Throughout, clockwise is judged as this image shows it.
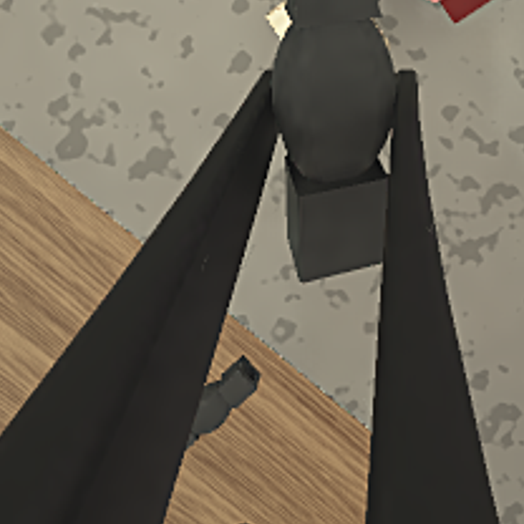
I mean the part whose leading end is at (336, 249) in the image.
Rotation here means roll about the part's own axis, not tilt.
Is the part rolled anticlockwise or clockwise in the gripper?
anticlockwise
